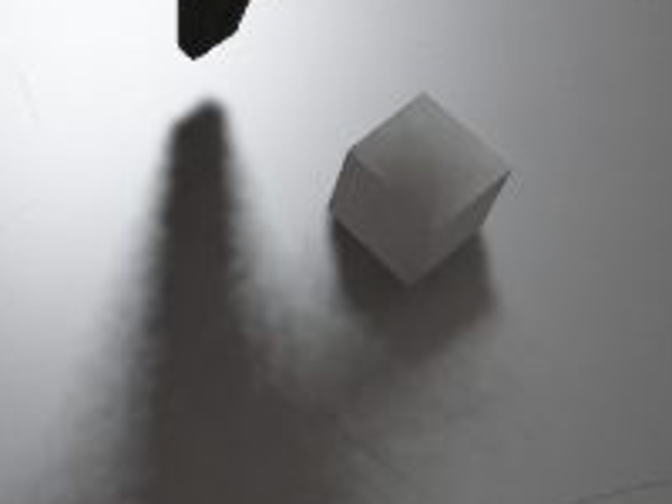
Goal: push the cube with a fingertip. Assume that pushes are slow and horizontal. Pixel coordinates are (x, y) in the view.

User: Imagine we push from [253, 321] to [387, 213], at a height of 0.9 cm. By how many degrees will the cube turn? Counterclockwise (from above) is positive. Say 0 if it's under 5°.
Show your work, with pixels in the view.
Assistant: In the view, it goes mostly right.
The center of mass is at [416, 188]. Projected to the push's height, it's at [414, 193].
The push's line passes through the center of mass.
Pushing right, through the center of mass, slides it with almost no turn.
Answer: 0
